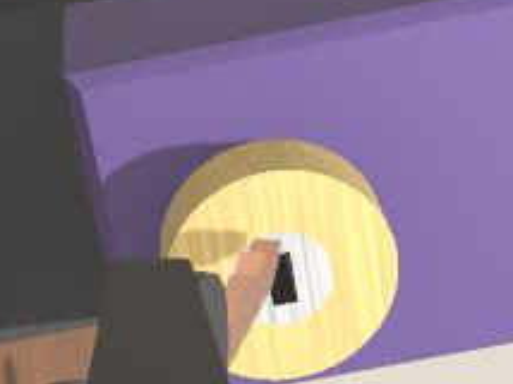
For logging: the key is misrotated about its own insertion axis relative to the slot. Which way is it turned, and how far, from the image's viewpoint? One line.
clockwise 10 degrees
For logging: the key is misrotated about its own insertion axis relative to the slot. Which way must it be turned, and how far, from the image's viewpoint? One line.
counterclockwise 10 degrees
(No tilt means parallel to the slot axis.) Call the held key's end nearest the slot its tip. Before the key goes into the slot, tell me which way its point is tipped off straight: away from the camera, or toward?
Away
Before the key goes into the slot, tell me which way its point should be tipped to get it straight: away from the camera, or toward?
Toward
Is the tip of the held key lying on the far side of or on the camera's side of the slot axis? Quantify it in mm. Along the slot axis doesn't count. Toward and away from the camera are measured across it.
camera's side, 5.9 mm
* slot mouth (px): [281, 279]
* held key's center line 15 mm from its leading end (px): [236, 302]
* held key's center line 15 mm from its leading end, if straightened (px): [284, 307]
